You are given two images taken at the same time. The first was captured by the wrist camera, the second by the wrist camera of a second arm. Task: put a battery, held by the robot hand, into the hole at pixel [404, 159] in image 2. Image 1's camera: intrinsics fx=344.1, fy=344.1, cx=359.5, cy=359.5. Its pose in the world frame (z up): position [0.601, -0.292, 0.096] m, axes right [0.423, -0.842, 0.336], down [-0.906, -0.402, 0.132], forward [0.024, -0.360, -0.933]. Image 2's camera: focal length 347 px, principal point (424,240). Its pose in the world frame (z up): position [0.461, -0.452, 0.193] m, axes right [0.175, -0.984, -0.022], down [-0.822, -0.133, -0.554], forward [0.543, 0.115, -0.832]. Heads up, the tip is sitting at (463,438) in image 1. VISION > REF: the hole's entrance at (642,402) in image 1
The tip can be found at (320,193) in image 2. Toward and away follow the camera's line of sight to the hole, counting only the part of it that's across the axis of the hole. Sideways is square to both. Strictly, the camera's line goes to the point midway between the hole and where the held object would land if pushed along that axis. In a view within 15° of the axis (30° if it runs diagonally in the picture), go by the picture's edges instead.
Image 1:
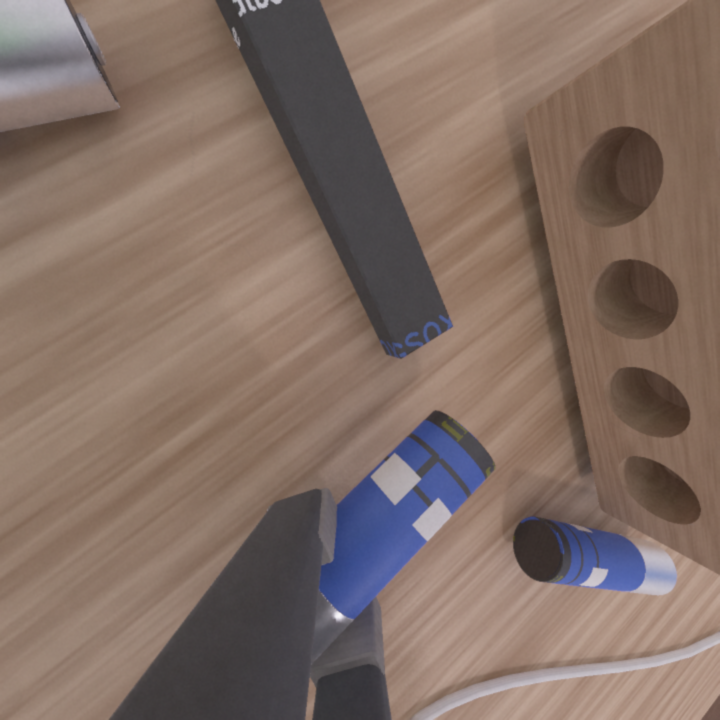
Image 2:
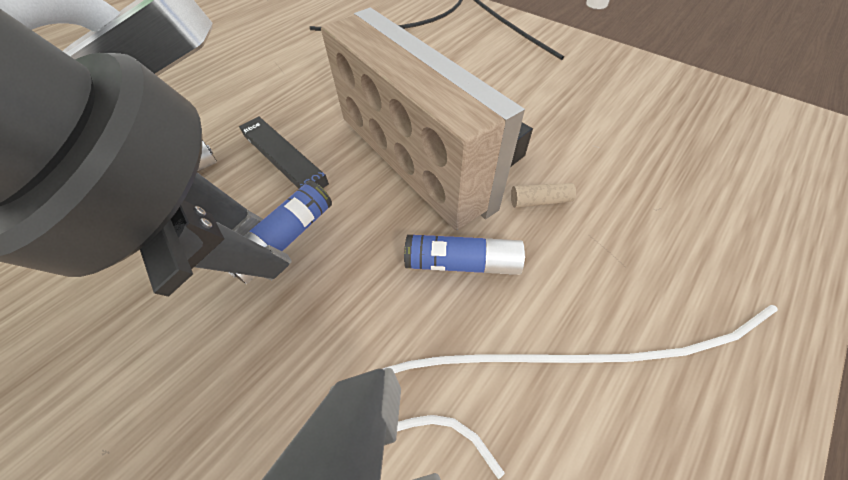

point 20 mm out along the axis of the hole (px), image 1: (596,432)
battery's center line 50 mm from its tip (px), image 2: (259,247)
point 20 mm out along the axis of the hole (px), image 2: (378,172)
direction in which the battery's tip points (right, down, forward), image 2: [0.57, -0.69, 0.45]
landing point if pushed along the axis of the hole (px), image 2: (392,155)
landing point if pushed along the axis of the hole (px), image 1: (611,355)
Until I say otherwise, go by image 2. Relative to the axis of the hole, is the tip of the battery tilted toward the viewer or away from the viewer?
away
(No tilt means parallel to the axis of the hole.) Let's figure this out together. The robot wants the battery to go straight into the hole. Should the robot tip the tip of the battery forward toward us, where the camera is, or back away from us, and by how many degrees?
Forward toward us, 12 degrees.
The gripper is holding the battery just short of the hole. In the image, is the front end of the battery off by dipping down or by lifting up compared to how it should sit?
up
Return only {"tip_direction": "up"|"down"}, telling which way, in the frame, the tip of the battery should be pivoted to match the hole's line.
{"tip_direction": "down"}
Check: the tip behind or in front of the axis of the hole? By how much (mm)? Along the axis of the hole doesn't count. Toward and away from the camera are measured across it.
behind, 15.1 mm
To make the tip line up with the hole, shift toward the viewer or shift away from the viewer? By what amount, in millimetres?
toward, 15.1 mm
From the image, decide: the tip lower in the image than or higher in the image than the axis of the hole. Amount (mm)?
higher, 5.9 mm
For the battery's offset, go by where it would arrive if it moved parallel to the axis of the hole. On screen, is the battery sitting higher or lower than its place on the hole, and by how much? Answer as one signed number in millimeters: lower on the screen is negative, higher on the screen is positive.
+5.9 mm
